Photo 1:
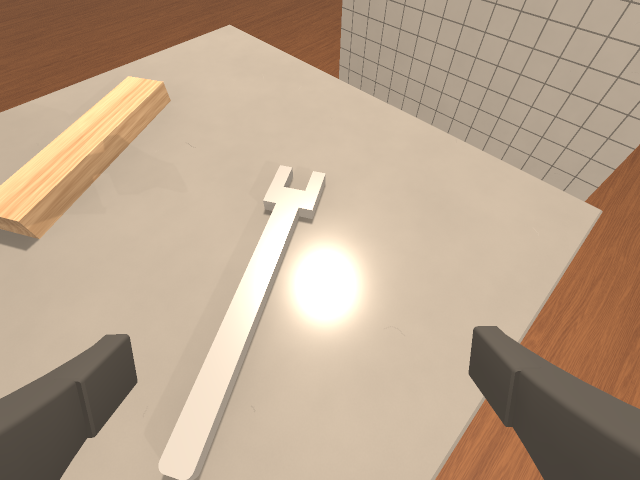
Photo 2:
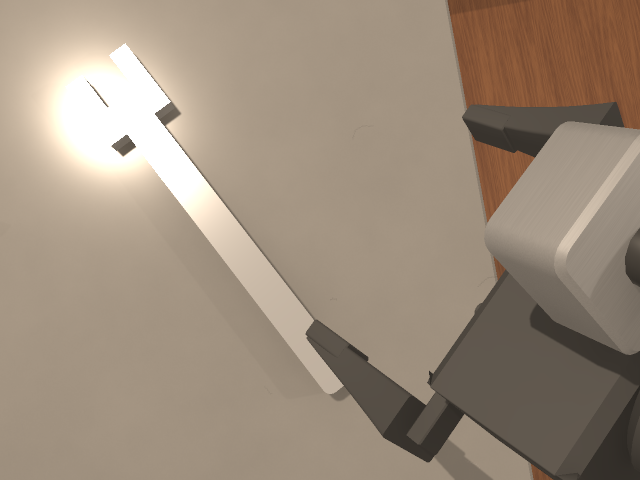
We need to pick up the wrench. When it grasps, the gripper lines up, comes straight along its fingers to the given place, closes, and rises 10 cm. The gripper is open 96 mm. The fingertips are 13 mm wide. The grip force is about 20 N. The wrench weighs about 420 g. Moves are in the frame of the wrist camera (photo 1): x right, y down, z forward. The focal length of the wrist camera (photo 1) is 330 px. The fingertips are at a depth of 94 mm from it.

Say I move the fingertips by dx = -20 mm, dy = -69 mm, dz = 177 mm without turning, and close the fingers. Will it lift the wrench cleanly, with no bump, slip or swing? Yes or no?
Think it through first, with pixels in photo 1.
Open fingertips: (231, 197) and (348, 195)
Their height above the table: 10 mm
Way in: clear.
The fingers overlap it by 9 mm from their tips.
Width at the pads: 44 mm
Once gripped, the pads press on it about 10° from head-on.
Weight: about 420 g
Center of mass: (262, 270)
That's more twist than the pads can resist.
Answer: No

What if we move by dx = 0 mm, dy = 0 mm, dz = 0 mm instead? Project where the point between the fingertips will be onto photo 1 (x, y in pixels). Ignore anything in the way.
(303, 355)

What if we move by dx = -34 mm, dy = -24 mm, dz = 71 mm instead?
(242, 257)

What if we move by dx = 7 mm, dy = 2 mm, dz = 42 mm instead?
(325, 324)

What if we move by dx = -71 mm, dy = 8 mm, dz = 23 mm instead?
(107, 354)

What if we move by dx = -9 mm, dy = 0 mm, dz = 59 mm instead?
(290, 310)

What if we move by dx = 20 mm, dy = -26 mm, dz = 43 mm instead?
(357, 257)
